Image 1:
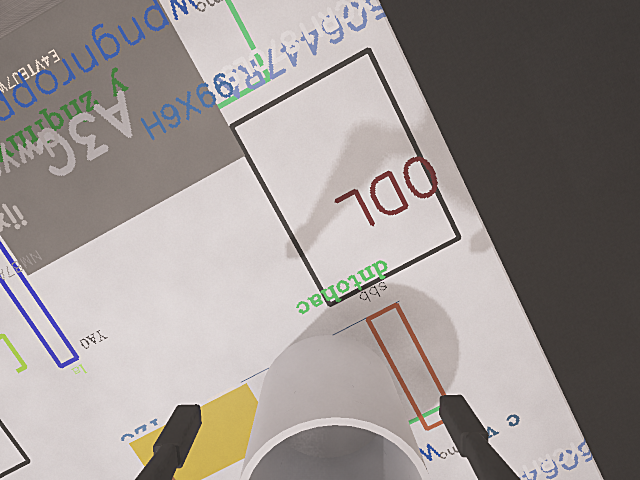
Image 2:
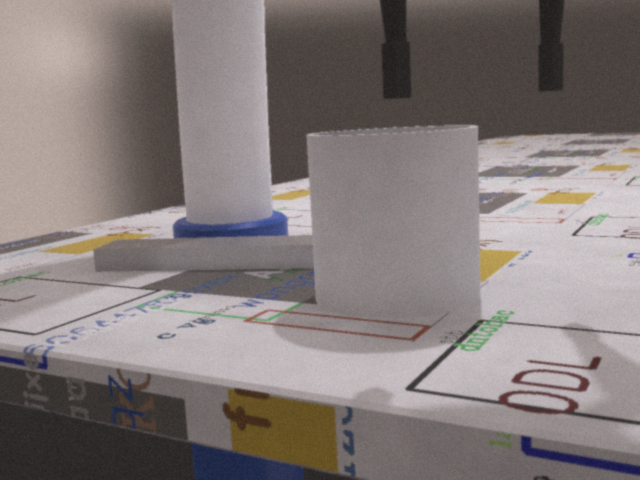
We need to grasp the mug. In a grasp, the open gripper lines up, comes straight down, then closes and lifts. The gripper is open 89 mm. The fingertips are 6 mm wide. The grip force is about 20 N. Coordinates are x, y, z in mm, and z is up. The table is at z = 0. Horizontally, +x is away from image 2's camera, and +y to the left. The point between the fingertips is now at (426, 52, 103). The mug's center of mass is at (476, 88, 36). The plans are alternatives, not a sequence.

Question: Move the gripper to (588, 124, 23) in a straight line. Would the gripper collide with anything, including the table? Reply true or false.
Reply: true

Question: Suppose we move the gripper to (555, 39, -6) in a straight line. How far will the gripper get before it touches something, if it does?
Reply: About 31 mm

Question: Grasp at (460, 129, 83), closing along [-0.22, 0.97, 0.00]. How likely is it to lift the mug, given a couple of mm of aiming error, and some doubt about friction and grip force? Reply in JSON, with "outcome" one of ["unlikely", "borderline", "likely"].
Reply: {"outcome": "borderline"}
